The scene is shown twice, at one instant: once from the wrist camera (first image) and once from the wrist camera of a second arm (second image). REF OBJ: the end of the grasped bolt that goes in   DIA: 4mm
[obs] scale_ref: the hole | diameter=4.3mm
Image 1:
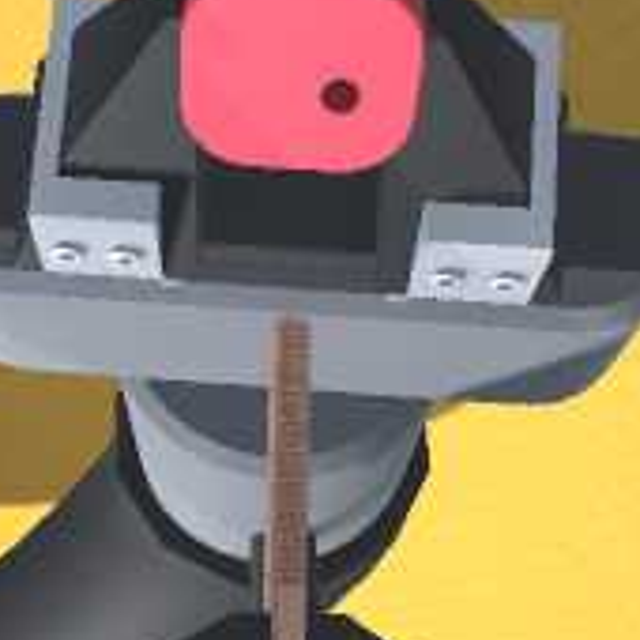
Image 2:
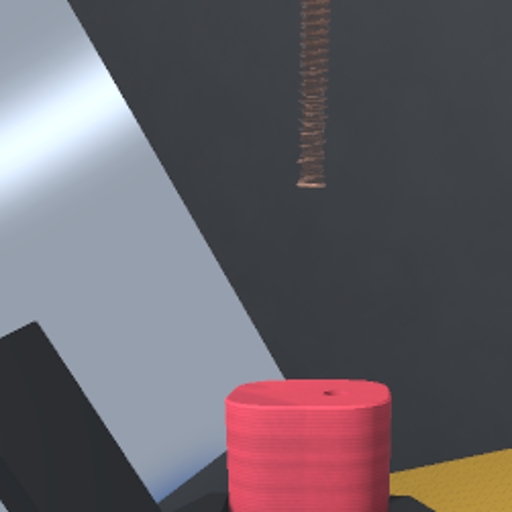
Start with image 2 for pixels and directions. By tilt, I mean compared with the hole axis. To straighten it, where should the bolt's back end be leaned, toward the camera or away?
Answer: It should be leaned away from the camera.
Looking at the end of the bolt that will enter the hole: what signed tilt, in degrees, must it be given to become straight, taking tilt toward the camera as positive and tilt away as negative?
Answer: 7°
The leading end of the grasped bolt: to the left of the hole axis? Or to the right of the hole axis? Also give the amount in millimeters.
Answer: left, 3.6 mm
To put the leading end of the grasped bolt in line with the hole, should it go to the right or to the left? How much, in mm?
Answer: right, 3.6 mm
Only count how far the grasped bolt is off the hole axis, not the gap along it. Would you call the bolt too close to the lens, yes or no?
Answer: Yes
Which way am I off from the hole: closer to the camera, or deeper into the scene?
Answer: Closer to the camera.
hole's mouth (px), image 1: [340, 96]
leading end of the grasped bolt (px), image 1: [290, 325]
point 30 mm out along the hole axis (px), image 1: [329, 306]
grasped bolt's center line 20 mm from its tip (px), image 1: [287, 509]
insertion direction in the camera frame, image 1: [0.08, -0.85, 0.52]
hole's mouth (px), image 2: [337, 393]
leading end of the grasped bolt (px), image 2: [311, 186]
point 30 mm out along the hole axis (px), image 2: [337, 181]
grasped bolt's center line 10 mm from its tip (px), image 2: [313, 103]
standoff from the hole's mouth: 29.1 mm
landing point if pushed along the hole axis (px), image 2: [312, 397]
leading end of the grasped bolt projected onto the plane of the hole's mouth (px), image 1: [305, 125]
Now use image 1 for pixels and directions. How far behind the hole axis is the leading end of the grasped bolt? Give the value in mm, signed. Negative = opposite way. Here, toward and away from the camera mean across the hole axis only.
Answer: 3.8
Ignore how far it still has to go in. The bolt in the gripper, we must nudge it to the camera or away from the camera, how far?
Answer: To the camera, 3.8 mm.
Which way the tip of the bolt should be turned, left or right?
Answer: It should be turned to the right.
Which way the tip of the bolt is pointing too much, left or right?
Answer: It points too much to the left.
